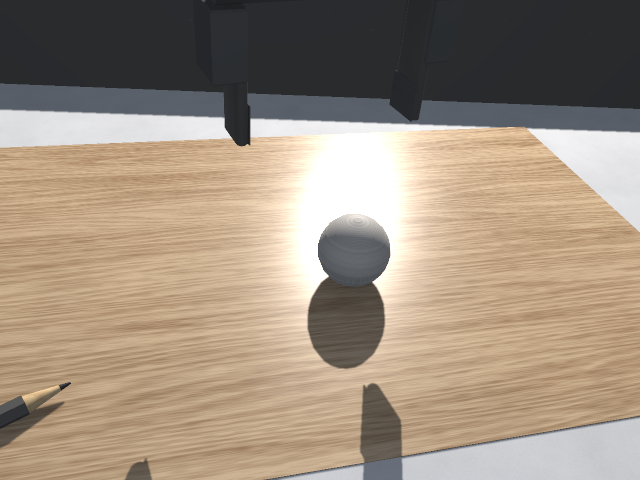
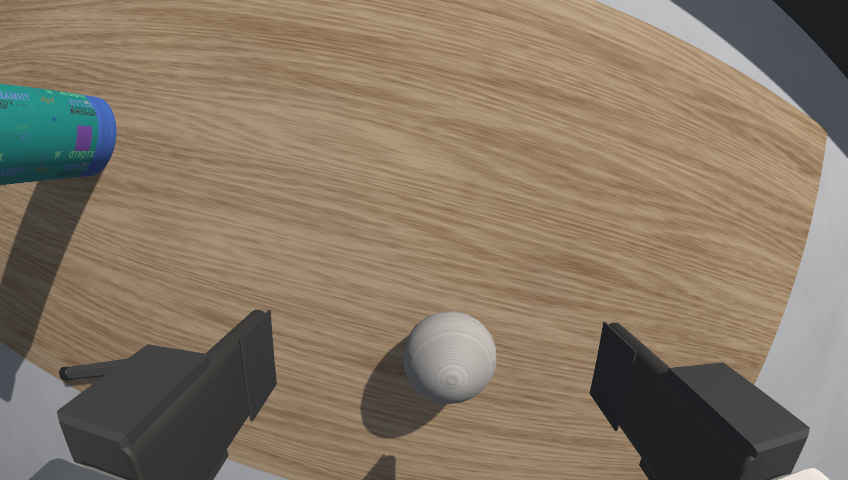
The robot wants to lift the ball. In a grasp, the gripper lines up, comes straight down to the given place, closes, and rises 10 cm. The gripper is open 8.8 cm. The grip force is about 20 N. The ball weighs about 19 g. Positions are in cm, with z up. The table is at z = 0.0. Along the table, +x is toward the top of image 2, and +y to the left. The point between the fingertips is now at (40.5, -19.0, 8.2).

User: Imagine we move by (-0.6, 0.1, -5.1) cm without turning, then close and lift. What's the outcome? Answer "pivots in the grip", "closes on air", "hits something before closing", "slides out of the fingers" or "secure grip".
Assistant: slides out of the fingers

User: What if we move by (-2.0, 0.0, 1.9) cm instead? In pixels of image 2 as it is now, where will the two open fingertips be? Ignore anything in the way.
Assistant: (261, 450) and (608, 457)

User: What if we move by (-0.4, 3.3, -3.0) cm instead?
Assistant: (216, 317) and (467, 334)
